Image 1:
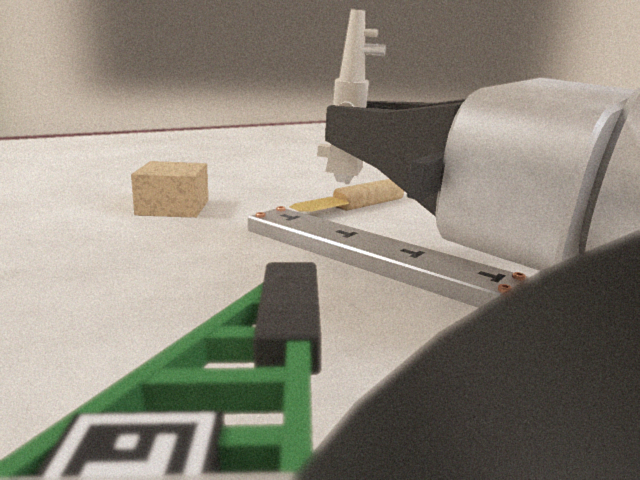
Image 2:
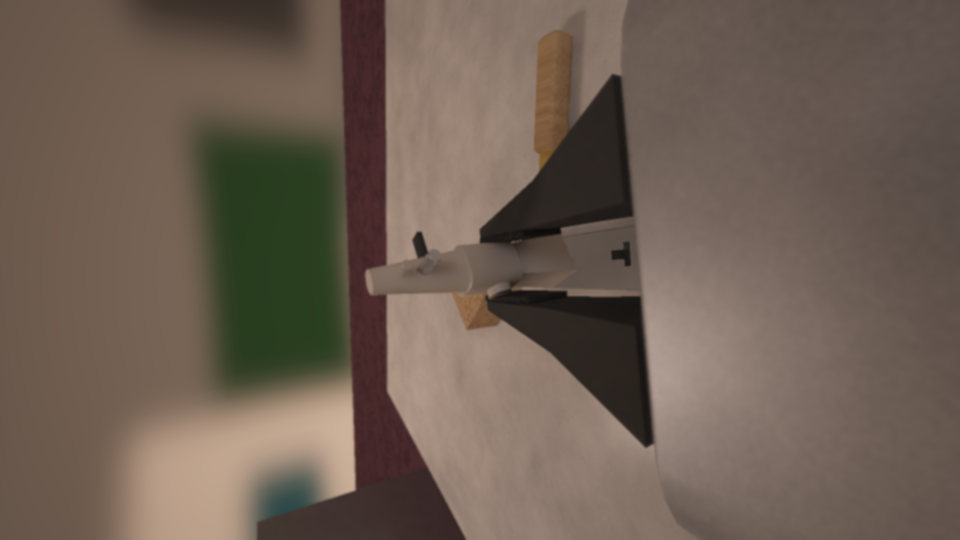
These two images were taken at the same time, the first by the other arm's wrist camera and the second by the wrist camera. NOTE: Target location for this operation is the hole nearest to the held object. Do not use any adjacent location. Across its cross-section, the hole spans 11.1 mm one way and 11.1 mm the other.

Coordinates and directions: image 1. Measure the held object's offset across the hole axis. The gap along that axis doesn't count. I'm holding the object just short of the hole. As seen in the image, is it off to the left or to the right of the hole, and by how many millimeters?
To the left, 2.4 mm
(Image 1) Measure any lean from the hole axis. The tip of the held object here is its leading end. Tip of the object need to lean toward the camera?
Yes
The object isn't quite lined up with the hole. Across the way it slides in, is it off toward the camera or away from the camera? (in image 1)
away
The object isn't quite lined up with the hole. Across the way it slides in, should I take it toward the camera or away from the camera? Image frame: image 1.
toward
